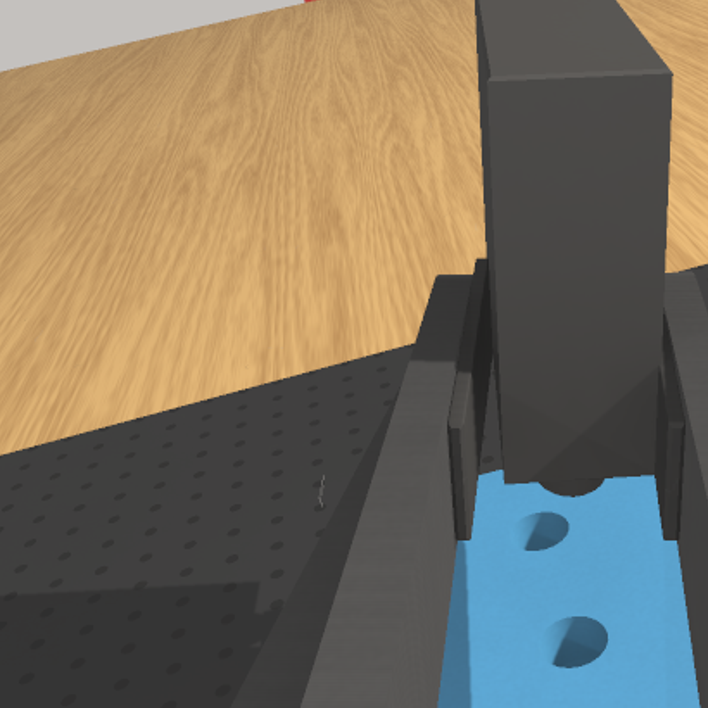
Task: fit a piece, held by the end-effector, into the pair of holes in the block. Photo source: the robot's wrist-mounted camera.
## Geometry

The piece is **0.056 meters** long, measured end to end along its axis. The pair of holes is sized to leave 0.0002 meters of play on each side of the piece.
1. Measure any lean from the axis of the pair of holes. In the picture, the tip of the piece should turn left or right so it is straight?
right
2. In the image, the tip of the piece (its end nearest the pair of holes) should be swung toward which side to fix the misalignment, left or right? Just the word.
right
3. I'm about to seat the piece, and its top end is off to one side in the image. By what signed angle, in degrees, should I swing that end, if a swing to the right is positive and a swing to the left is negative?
-9°
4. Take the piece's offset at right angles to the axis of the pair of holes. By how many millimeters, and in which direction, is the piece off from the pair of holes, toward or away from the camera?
6.0 mm away from the camera
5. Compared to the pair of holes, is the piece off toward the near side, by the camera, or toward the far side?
Toward the far side, 6.0 mm.
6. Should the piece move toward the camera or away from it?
toward
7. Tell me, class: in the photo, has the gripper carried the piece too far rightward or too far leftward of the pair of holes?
It has carried it too far rightward.
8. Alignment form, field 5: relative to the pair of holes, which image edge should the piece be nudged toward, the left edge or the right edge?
Left edge
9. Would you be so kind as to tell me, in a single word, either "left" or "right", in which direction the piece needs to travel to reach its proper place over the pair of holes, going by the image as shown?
left
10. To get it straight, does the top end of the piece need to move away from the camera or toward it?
Away
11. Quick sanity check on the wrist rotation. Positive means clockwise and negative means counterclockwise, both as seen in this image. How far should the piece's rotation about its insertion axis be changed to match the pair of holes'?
-6°
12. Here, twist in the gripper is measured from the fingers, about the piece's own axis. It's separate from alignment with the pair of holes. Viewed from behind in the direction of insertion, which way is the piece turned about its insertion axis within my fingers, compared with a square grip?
Anticlockwise
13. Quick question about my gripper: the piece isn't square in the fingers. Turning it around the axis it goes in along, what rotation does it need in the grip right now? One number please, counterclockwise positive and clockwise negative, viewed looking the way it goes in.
-6°
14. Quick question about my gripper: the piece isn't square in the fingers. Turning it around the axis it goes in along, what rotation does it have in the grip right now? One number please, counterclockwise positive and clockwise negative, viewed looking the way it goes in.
6°
